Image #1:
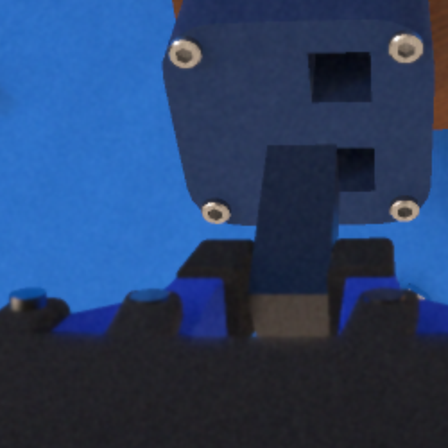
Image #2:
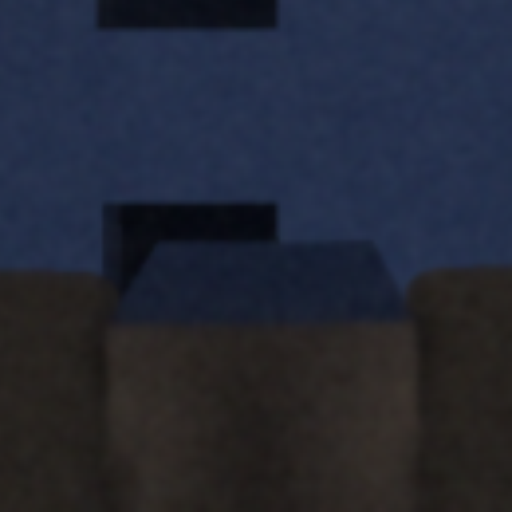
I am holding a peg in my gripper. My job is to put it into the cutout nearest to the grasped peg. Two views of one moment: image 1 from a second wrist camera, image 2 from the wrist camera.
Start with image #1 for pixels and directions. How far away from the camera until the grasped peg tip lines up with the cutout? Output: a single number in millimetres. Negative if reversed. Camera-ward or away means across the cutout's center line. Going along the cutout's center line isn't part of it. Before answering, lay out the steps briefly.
Tip at x=304, y=170, cutout at x=340, y=77
Gap along the axis ≈ 25.7 mm
Pushed straight in, it lands at x=313, y=78
Its miss has a component of 2.9 px farther from the camera
Scale that way ≈ 4.28 px/mm
Offset = 2.9 / 4.28 = 0.7 mm
So: -0.7
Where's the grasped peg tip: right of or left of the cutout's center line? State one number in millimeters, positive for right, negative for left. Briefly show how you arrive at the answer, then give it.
Tip at x=304, y=170, cutout at x=340, y=77
Gap along the axis ≈ 25.7 mm
Pushed straight in, it lands at x=313, y=78
Its miss has a component of 27.0 px left
Scale that way ≈ 5.32 px/mm
Offset = 27.0 / 5.32 = 5.1 mm
So: -5.1
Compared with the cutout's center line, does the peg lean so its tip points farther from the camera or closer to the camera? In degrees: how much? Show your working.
Tip at x=304, y=170
30 mm back along its center line: x=292, y=313
If it were straight, that would be at x=292, y=313
The difference has a component of 0.0 px farther from the camera
At about 4.34 px/mm, that's 0.0 / 4.34 = 0.0 mm
Its back end leans asin(0.0 / 30) = 0° that way
So: 0 deg
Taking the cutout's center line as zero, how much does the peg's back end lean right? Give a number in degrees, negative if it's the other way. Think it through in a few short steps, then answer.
Tip at x=304, y=170
30 mm back along its center line: x=292, y=313
If it were straight, that would be at x=292, y=313
The difference has a component of 0.0 px right
At about 7.05 px/mm, that's 0.0 / 7.05 = 0.0 mm
Its back end leans asin(0.0 / 30) = 0° that way
So: 0
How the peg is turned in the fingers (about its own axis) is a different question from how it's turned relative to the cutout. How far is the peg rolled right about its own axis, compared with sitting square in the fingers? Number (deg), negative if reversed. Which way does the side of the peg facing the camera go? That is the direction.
0
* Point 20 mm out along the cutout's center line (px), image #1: x=336, y=147
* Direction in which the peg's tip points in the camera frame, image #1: [-0.02, -0.70, 0.72]
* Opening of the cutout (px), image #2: x=191, y=288
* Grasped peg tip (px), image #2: x=268, y=345
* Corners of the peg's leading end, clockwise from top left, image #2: x=158, y=242, x=372, y=240, x=378, y=444, x=163, y=447
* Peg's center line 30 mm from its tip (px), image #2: x=265, y=464
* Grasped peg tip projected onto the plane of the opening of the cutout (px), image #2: x=269, y=287
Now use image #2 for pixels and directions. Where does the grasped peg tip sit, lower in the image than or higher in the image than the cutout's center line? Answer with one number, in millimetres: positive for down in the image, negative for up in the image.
-0.2
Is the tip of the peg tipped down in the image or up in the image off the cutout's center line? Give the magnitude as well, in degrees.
0 deg
